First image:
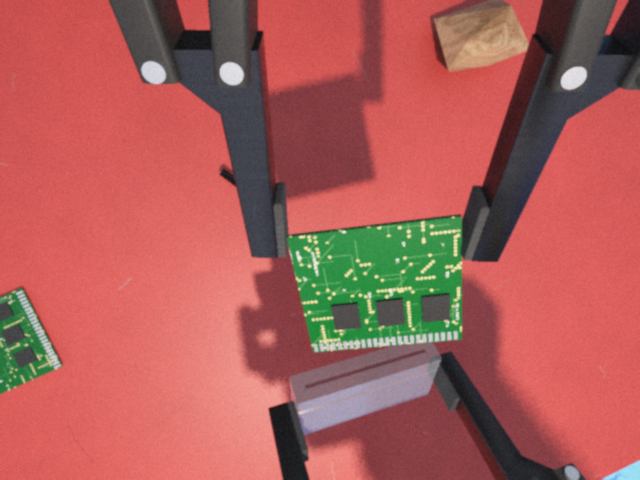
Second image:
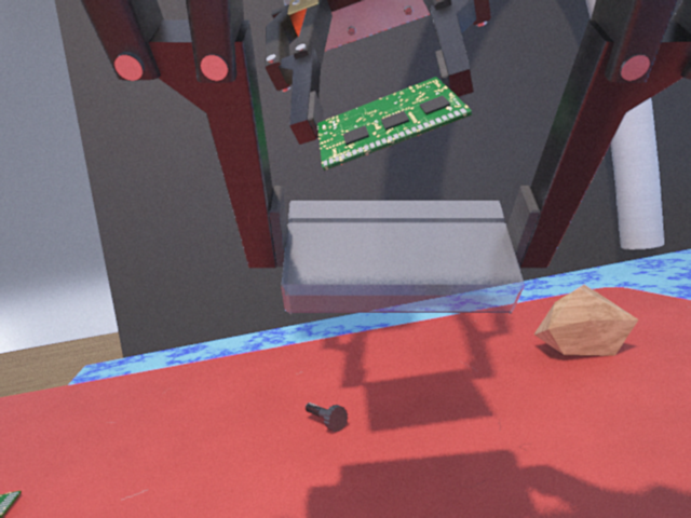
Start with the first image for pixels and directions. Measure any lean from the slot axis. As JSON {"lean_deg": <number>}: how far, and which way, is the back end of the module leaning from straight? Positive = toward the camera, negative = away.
{"lean_deg": -11.7}
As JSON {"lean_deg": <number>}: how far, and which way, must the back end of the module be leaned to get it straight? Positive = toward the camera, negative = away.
{"lean_deg": 11.7}
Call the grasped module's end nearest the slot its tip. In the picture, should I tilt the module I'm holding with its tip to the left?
Yes
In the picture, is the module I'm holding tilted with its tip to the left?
No
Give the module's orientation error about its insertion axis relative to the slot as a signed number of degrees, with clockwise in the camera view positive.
19.5°
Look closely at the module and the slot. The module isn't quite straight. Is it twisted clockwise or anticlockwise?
clockwise
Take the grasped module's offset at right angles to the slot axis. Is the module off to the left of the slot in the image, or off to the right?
It's off to the right.
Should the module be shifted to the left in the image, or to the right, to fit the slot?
It should be shifted to the left.
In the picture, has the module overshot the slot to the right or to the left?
It has overshot to the right.
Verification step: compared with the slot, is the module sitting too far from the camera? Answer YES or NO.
NO
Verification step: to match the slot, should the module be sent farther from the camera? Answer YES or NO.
YES
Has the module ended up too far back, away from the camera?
No
